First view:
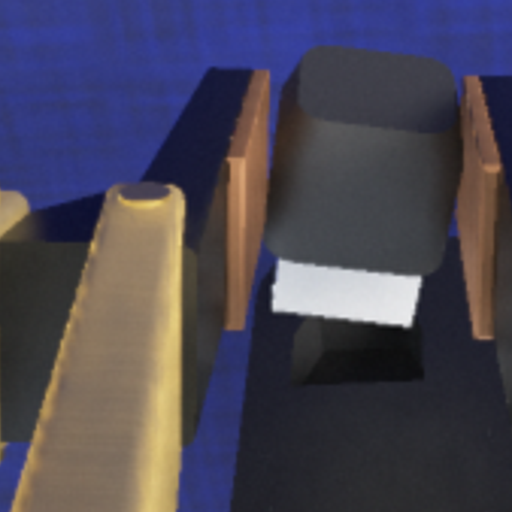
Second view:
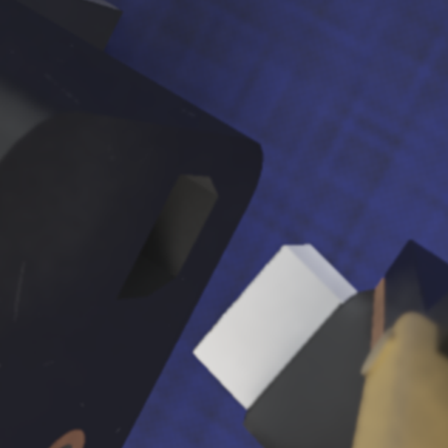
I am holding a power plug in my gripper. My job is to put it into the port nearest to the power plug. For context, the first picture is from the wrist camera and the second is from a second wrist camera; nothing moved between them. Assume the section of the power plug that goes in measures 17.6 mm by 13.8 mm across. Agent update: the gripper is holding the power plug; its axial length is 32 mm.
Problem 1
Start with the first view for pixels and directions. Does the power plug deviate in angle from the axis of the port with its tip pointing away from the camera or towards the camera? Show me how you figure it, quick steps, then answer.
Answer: If it were straight, the power plug would be seen about 44° from end-on
It's seen about 43° from end-on
Its rear end leans 44 - 43 = 1° towards the camera, so its tip points away from the camera
=> Away
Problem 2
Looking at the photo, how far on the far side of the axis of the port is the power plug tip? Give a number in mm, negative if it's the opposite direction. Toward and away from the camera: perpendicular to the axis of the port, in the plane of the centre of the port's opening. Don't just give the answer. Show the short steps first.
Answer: The first view: tip at (343, 277), port at (357, 340)
The second view: tip at (260, 295), port at (173, 237)
Let g be the gap along the axis, d the offset away from the first view's camera, and s the offset to the right in the first view
s ≈ -0.7 mm
In the first view it looks 8.0 mm out along the axis: 0.66 g + 0.75 d = 8.0
In the second view it looks 13.0 mm out along the axis: 0.92 g + 0.36 d + 0.15 s = 13.0
Solving: g = 15.4 mm, d = -2.8 mm
=> -2.8
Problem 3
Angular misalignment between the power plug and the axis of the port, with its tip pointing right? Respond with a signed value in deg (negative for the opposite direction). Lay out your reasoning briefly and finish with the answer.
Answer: Tip at (343, 277)
30 mm back along its center line: (375, 100)
If it were straight, that would be at (317, 98)
The difference has a component of 57.4 px right
At about 8.36 px/mm, that's 57.4 / 8.36 = 6.9 mm
Its rear end leans asin(6.9 / 30) = 13° that way, so its tip points left
=> -13
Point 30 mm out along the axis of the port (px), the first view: (334, 178)
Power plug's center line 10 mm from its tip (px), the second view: (315, 351)
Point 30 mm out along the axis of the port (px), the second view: (363, 356)
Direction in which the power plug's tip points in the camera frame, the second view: [-0.70, -0.66, 0.27]
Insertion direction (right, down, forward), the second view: [-0.83, -0.47, 0.30]
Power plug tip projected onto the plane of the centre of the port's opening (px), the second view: (164, 235)
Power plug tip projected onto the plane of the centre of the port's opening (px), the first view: (354, 357)
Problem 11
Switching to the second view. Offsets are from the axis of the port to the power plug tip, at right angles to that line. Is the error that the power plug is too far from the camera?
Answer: No
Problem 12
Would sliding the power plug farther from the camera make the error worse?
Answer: No
